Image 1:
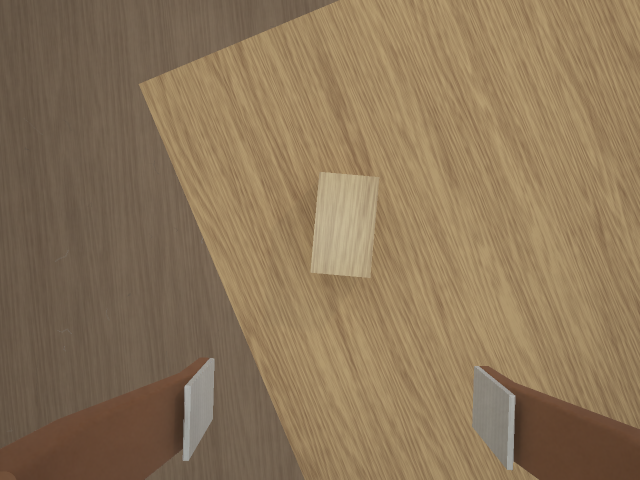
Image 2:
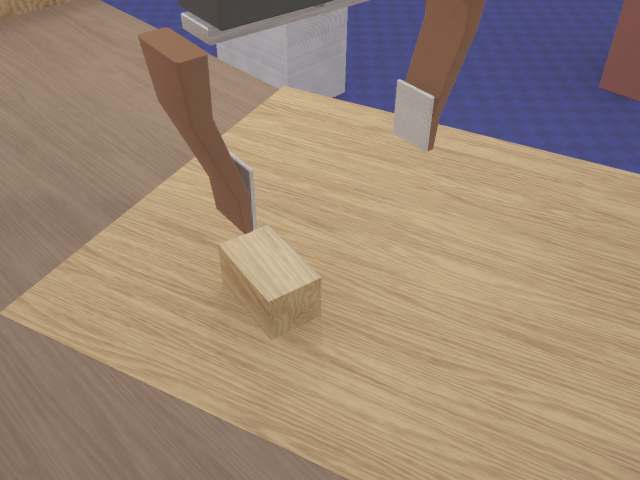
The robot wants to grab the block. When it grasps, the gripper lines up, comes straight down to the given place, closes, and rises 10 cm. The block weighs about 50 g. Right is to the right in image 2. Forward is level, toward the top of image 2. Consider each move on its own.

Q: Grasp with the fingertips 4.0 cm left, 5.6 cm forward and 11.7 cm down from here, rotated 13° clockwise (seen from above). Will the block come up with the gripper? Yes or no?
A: Yes

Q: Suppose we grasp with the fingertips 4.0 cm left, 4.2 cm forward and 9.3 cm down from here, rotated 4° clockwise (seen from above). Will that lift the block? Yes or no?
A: No

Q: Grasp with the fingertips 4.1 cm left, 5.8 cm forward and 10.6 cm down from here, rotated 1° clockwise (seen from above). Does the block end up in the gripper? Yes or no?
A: Yes

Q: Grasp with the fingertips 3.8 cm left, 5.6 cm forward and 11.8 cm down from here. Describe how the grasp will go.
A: It's held firmly, and lifts cleanly.

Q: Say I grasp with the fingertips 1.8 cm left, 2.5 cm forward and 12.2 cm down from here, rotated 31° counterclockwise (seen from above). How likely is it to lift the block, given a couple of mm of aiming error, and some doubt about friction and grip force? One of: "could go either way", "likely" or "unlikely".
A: unlikely

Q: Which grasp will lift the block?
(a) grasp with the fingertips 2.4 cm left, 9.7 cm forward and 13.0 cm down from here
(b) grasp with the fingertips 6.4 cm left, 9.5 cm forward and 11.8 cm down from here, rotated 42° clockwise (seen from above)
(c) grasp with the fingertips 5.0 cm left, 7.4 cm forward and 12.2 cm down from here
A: (c)

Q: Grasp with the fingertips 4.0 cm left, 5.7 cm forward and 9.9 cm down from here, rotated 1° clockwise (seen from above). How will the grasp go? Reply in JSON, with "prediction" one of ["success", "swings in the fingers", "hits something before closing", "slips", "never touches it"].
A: {"prediction": "never touches it"}

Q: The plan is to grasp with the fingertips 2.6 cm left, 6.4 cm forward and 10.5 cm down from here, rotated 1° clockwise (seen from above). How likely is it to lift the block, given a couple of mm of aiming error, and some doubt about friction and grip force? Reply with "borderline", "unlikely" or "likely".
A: borderline
